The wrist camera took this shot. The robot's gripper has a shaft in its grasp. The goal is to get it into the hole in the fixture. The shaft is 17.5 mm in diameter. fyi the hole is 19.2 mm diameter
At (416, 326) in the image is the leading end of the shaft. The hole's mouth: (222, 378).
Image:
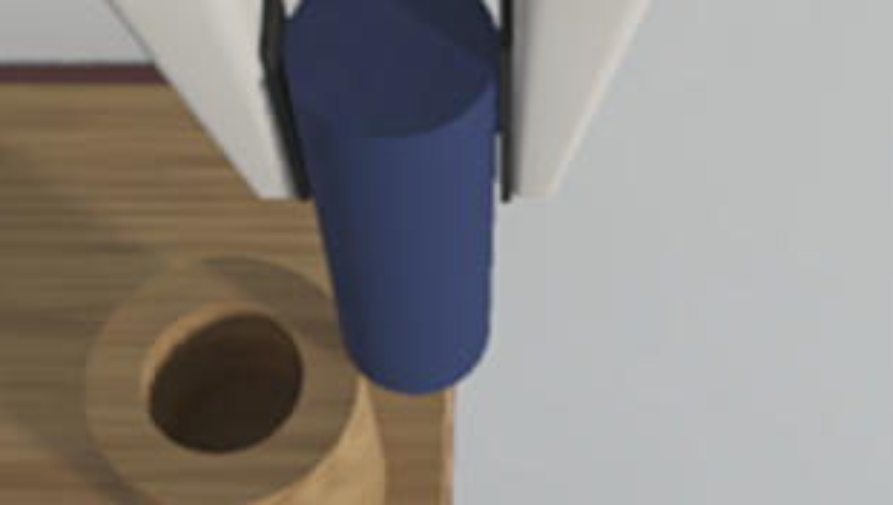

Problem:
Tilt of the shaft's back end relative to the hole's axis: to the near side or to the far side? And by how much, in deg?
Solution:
near side, 0.8°

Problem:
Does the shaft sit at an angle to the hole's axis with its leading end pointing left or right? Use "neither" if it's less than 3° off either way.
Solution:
neither
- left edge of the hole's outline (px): (142, 401)
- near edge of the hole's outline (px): (242, 450)
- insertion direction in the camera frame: [0.02, 0.33, 0.94]
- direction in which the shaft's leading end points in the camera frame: [-0.01, 0.33, 0.95]
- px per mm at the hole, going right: 8.6
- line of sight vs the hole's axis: 27.1°
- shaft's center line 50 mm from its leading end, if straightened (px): (376, 49)
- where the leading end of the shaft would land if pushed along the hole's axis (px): (417, 334)
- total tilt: 1.5°
